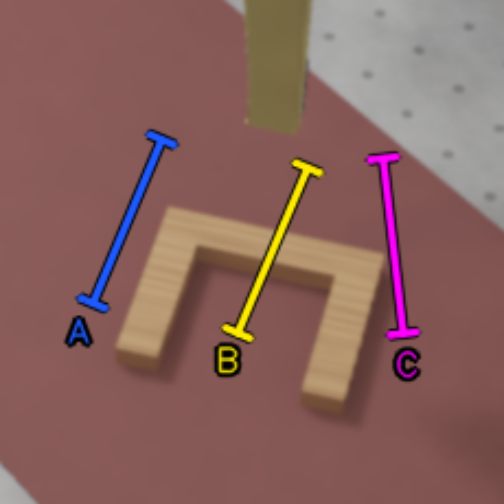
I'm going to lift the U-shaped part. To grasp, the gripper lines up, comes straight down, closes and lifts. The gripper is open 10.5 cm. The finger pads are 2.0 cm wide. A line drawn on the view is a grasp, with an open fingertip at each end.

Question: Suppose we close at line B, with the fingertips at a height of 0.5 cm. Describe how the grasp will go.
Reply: It's held firmly, and lifts cleanly.
